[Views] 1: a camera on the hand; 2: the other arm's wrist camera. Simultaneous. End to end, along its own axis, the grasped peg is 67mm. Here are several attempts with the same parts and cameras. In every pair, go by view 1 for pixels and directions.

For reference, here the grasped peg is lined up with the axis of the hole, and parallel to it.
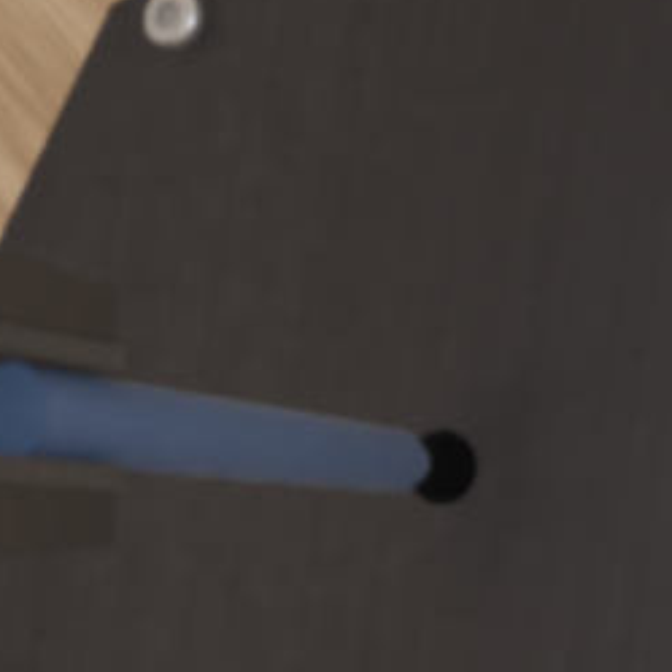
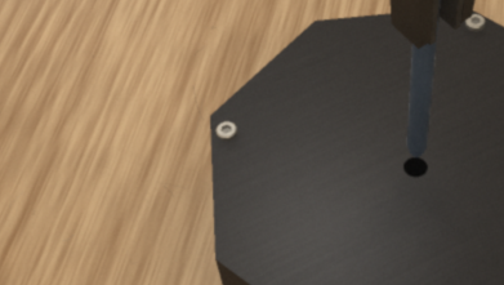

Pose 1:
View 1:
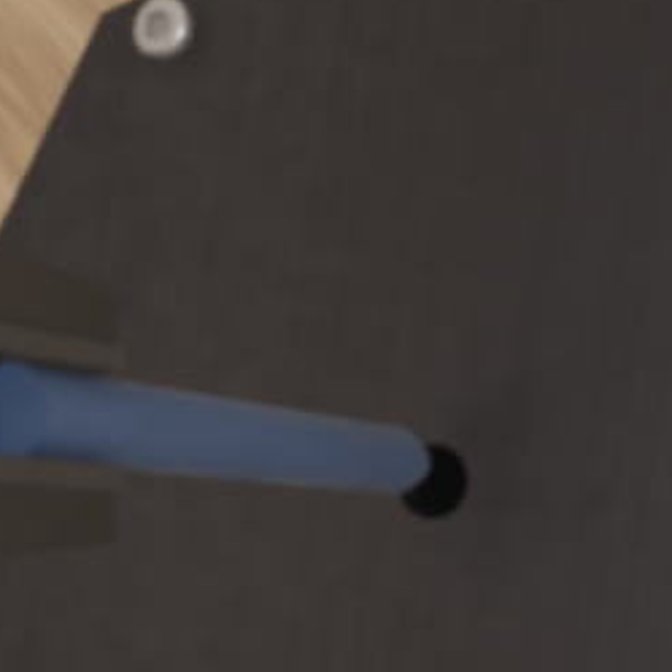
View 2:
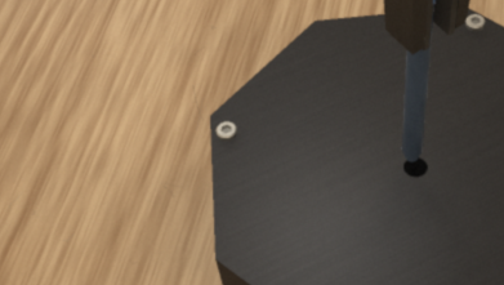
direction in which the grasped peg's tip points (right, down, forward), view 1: [0.52, 0.03, 0.85]
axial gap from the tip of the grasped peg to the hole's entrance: 7 mm

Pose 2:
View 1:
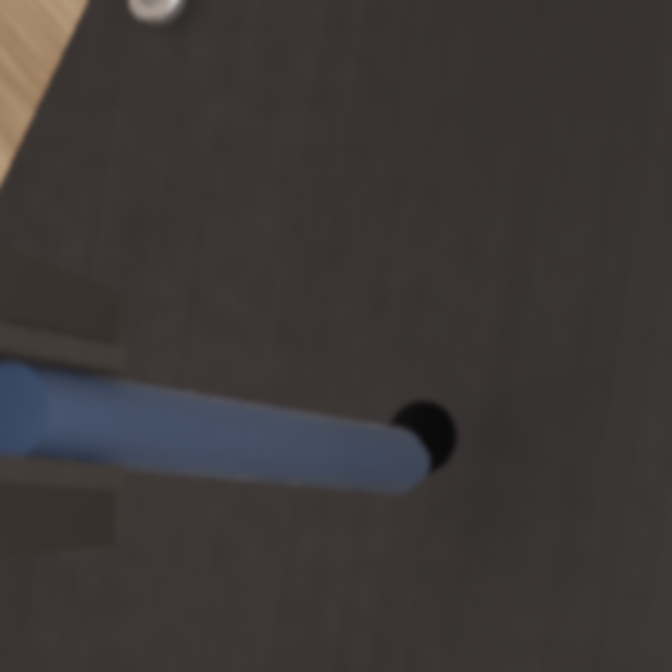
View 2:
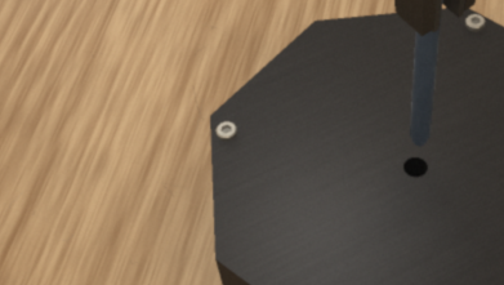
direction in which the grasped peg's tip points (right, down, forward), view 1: [0.52, 0.03, 0.85]
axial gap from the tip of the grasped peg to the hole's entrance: 9 mm

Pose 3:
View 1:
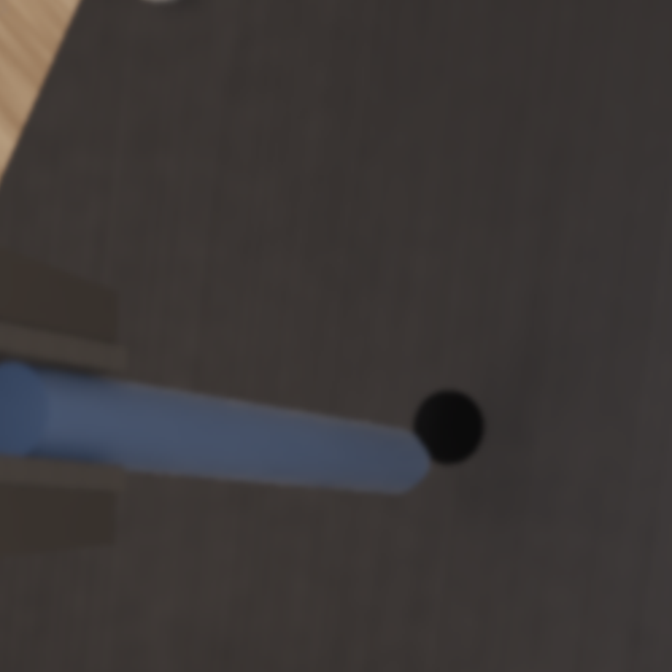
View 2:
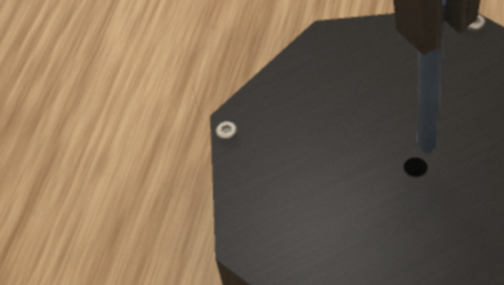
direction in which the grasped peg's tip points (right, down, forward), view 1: [0.52, 0.03, 0.85]
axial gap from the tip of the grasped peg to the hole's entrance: 8 mm
